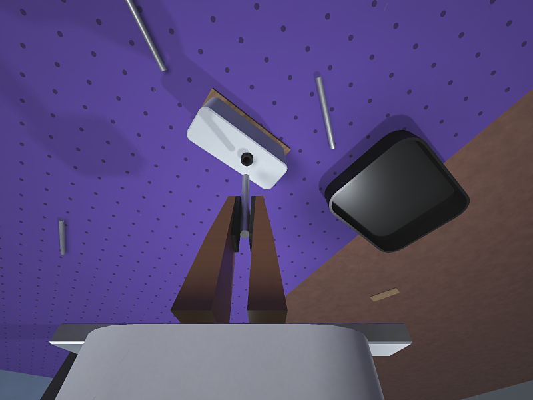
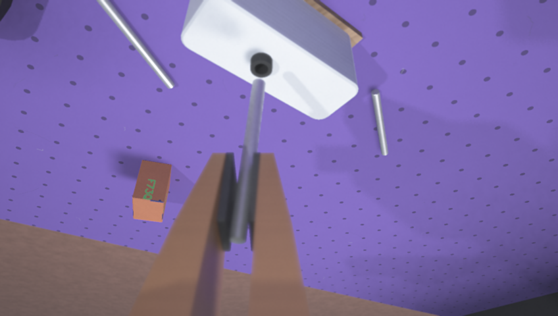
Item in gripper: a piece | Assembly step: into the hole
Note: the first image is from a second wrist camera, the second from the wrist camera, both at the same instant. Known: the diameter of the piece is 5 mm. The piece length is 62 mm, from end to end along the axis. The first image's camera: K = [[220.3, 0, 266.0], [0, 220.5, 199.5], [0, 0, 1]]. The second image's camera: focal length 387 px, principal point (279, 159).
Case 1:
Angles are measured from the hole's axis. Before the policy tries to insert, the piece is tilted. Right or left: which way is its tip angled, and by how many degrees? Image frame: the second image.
Right, 3 degrees
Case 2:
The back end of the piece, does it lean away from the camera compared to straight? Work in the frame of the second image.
Yes
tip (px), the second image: (259, 82)
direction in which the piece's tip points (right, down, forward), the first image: [-0.07, -0.53, 0.85]
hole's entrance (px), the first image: (246, 160)
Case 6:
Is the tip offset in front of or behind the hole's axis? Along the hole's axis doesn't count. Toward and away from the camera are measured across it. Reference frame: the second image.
in front
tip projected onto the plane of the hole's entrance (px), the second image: (260, 57)
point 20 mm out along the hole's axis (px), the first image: (244, 173)
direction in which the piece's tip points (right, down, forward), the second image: [0.07, -0.84, 0.54]
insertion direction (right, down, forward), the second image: [0.01, -0.81, 0.59]
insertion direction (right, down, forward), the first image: [-0.01, -0.57, 0.82]
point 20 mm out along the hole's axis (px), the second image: (259, 105)
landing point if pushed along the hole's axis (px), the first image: (247, 167)
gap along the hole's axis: 14.3 mm
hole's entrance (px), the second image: (261, 69)
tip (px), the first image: (245, 176)
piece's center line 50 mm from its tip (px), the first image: (245, 219)
